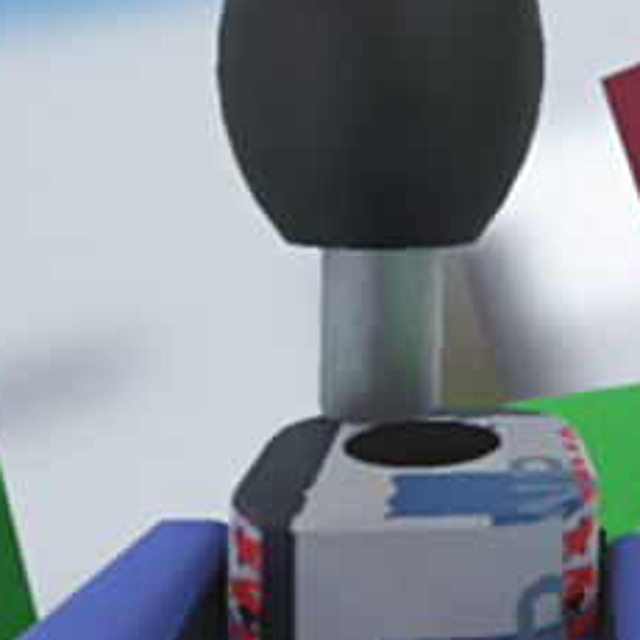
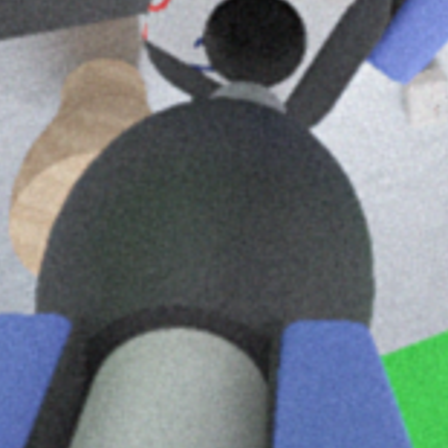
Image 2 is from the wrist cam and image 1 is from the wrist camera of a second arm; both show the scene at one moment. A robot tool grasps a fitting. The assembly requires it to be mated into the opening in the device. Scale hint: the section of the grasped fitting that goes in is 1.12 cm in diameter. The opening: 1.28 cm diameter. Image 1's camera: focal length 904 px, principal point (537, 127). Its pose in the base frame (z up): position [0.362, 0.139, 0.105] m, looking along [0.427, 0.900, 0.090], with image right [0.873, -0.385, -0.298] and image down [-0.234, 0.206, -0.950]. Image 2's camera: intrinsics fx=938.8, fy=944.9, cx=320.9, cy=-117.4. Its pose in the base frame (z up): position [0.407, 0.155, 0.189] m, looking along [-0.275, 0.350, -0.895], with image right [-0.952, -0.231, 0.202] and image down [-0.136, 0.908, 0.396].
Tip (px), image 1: (379, 408)
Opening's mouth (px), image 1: (423, 442)
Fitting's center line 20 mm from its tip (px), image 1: (383, 195)
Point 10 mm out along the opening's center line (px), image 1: (423, 321)
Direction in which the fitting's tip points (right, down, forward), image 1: [-0.01, 1.00, -0.04]
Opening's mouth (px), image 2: (255, 39)
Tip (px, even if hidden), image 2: (244, 122)
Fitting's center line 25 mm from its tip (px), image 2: (220, 230)
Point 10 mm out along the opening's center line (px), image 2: (248, 70)
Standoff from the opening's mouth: 0.2 mm
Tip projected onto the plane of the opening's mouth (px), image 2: (244, 121)
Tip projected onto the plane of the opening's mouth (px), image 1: (379, 410)
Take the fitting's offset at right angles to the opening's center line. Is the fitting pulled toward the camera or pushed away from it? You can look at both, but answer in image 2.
pushed
